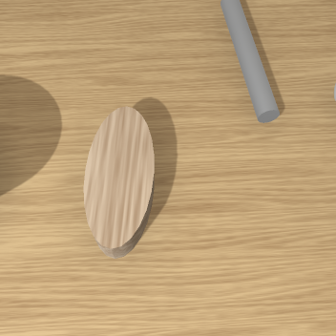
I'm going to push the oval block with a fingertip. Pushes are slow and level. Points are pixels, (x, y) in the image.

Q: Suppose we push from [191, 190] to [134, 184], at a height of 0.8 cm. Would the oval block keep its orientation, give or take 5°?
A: Yes.
